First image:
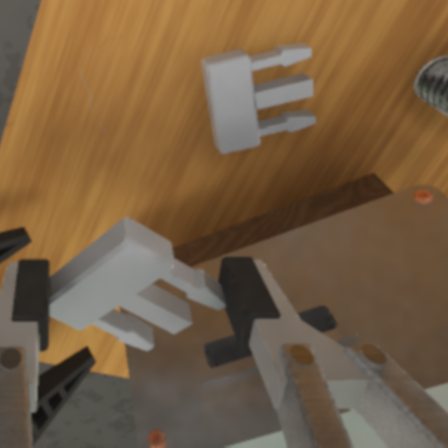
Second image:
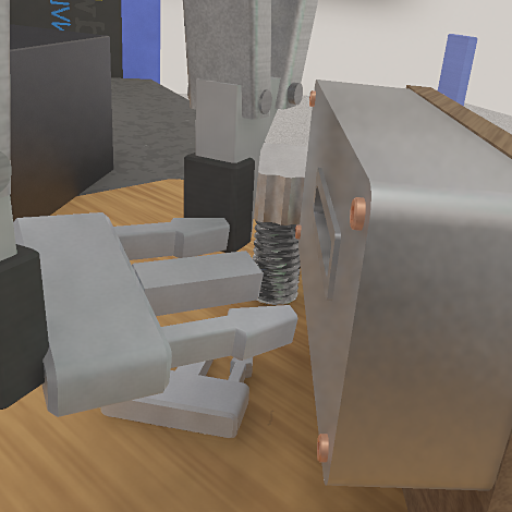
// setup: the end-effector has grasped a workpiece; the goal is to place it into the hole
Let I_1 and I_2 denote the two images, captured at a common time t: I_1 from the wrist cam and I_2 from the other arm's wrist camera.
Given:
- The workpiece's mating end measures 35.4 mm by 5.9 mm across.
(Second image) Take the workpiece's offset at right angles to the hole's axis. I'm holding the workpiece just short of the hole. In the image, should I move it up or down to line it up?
up
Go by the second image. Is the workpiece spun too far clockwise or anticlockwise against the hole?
clockwise
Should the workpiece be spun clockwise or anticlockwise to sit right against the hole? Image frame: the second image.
anticlockwise
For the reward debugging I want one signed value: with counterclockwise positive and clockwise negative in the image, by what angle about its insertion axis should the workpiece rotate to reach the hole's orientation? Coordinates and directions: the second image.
9°
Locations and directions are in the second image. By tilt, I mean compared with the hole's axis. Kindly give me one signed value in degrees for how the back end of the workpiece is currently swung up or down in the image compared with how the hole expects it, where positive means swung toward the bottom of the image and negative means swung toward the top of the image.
+9°
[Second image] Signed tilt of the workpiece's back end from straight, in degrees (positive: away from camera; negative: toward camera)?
-25°
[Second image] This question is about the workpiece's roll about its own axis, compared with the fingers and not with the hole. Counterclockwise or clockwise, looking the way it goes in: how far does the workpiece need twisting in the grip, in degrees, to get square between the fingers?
counterclockwise, 8 degrees
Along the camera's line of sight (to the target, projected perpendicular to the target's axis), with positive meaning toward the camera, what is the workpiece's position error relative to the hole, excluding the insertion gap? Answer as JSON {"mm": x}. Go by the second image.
{"mm": 16.6}
